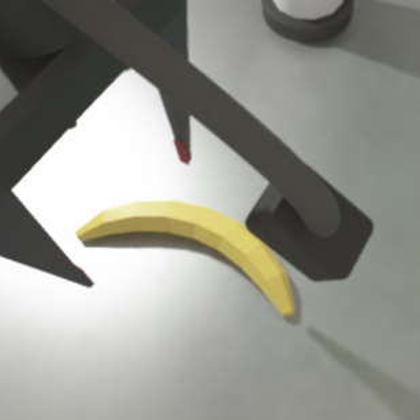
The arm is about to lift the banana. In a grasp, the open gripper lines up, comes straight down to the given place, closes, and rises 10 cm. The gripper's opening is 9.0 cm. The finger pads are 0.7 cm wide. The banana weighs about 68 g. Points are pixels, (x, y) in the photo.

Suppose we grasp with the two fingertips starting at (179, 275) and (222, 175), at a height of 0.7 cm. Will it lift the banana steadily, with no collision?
Yes.
